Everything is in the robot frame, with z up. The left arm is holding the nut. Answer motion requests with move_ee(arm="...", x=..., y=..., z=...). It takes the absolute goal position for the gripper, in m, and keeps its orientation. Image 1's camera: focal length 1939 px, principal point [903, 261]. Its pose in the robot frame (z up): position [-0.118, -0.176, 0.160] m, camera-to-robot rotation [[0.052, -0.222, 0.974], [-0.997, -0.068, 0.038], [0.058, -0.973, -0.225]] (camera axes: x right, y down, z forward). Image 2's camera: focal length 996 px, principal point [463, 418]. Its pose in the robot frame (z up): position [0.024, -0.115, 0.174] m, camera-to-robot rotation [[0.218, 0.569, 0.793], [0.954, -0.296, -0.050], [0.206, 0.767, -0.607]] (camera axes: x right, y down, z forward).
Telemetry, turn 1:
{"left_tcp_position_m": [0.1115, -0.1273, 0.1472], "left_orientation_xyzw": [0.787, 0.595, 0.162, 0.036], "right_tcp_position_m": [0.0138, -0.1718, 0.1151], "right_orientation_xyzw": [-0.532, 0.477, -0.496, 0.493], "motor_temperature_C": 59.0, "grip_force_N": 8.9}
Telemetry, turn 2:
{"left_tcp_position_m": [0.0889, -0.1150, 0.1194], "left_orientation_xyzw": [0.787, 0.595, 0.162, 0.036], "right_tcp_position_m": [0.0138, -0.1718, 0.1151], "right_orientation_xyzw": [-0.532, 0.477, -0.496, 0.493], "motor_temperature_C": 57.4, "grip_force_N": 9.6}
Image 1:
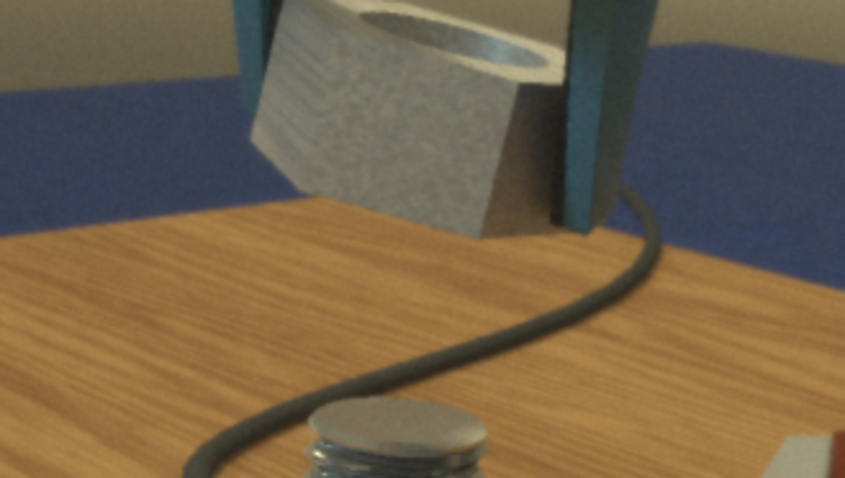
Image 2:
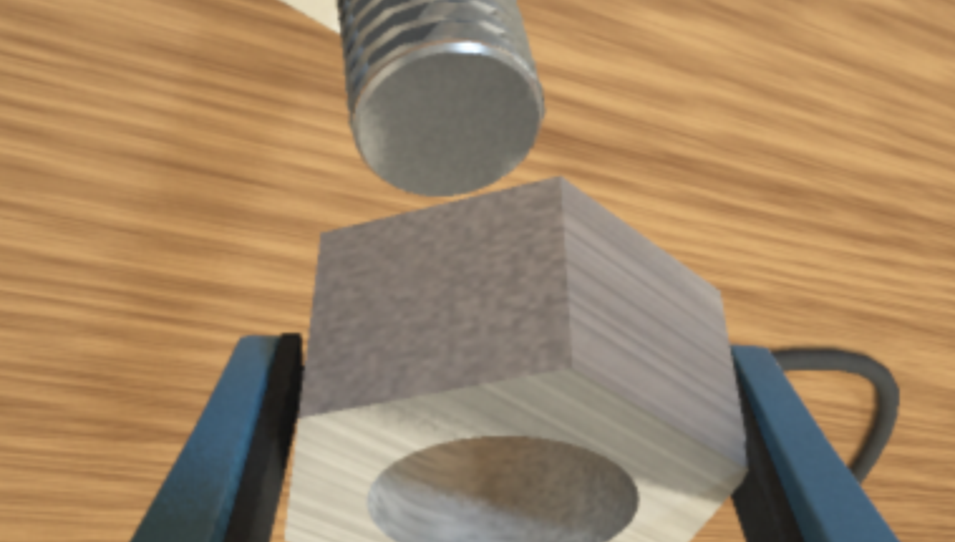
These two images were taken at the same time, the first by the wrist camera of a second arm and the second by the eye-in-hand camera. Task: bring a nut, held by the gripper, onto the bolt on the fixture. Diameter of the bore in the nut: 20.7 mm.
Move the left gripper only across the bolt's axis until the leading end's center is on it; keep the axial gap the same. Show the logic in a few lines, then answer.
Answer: Now at [0.0889, -0.1150, 0.1194]
Move by [-0.0002, -0.0008, -0.0001]
x: 0.0889 - 0.0002 = 0.0887
y: -0.1150 - 0.0008 = -0.1158
z: 0.1194 - 0.0001 = 0.1193
Final answer: move_ee(arm="left", x=0.0887, y=-0.1158, z=0.1193)
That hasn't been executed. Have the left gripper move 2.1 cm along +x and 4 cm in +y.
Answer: move_ee(arm="left", x=0.1099, y=-0.0750, z=0.1194)
